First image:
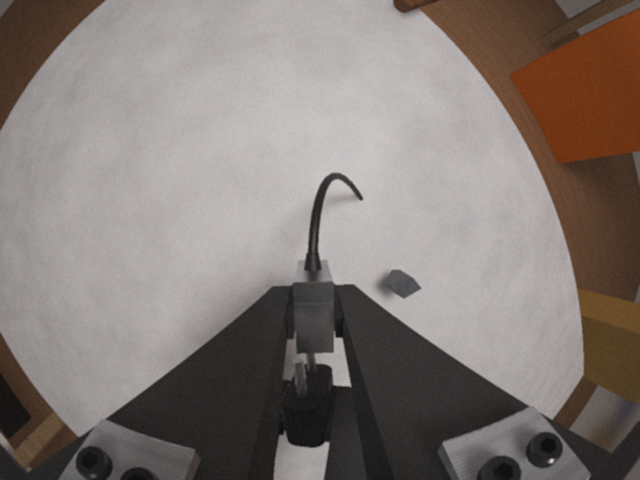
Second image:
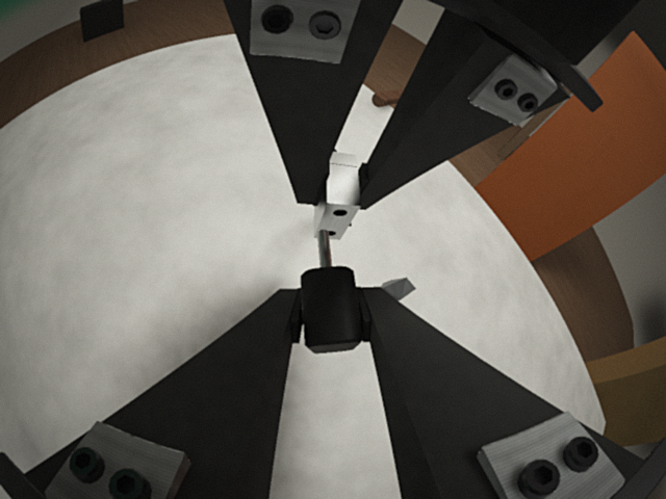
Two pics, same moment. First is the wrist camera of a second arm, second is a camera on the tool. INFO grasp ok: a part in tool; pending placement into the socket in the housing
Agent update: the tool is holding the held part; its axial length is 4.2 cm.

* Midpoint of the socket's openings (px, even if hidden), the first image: [314, 331]
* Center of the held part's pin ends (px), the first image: [303, 349]
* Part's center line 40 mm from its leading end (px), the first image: [312, 418]
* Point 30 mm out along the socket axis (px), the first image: [316, 387]
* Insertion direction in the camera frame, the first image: [-0.02, -0.99, -0.14]
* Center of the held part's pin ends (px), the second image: [323, 243]
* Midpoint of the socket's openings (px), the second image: [334, 223]
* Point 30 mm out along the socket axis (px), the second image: [336, 294]
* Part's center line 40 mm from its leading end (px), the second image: [333, 344]
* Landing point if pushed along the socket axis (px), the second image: [323, 223]
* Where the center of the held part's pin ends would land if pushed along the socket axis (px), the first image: [302, 331]
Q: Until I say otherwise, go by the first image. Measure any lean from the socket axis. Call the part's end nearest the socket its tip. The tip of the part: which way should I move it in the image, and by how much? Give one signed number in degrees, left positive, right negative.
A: -3°
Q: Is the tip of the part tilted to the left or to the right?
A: The tip is tilted to the left.
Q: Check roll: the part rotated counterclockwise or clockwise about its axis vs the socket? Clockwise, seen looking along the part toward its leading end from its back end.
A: Counterclockwise
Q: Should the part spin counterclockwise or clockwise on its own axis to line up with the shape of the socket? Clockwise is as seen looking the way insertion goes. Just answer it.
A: Clockwise
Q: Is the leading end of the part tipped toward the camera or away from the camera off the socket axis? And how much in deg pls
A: Away, 6°
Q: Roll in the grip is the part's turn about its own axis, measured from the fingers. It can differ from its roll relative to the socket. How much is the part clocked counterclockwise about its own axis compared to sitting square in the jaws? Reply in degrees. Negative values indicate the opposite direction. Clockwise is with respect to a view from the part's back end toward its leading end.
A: 0
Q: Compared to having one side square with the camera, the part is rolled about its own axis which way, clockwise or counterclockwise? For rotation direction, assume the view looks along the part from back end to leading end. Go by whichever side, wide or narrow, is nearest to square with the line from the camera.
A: Counterclockwise
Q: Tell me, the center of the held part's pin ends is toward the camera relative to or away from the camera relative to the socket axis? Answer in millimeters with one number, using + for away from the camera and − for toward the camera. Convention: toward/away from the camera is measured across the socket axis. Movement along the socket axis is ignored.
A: 1
